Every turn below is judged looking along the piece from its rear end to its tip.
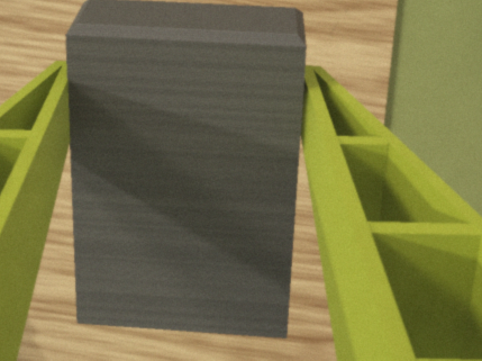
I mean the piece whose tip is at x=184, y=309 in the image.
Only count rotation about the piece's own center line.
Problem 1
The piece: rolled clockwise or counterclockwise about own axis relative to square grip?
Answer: Clockwise

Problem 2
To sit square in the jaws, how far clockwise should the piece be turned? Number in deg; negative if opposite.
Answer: -4
